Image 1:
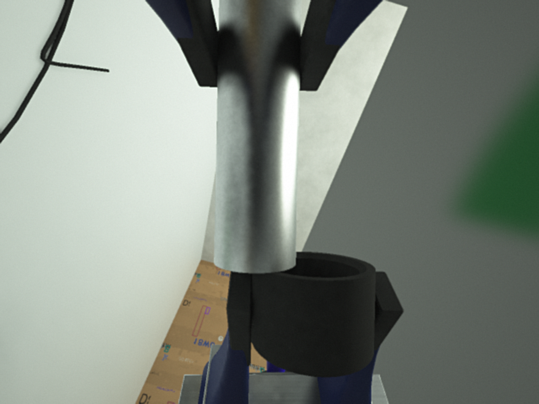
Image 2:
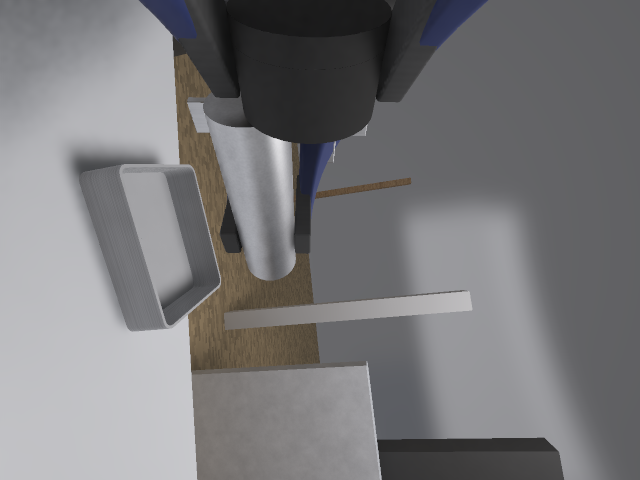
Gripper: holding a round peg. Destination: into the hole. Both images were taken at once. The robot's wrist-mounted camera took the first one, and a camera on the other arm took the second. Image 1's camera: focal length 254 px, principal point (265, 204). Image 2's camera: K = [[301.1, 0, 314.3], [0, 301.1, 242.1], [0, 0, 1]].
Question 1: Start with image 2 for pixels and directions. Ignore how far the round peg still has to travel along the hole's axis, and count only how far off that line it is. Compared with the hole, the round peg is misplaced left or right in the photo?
Left

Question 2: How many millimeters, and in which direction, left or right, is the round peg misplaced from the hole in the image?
17.9 mm, left

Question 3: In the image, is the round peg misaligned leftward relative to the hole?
Yes

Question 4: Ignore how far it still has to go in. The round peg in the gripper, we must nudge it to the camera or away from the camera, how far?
To the camera, 2.8 mm.
